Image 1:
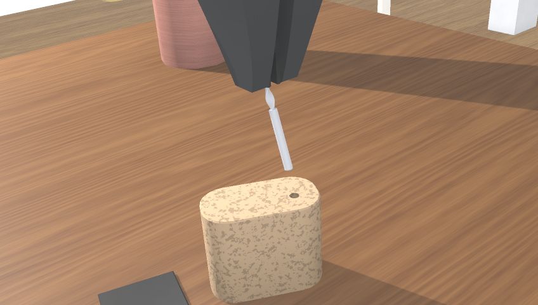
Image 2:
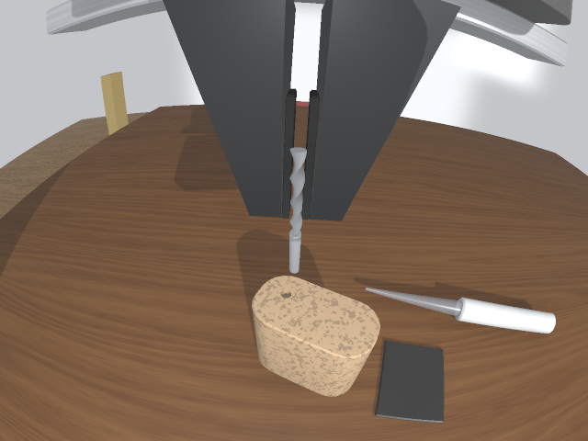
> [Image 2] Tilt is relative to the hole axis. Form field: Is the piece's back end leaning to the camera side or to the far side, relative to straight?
The back end leans 20° to the camera side.
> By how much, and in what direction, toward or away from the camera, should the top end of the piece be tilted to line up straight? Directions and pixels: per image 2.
20° away from the camera
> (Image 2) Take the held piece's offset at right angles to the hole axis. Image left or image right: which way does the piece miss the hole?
Image right
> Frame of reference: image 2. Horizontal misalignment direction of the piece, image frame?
right
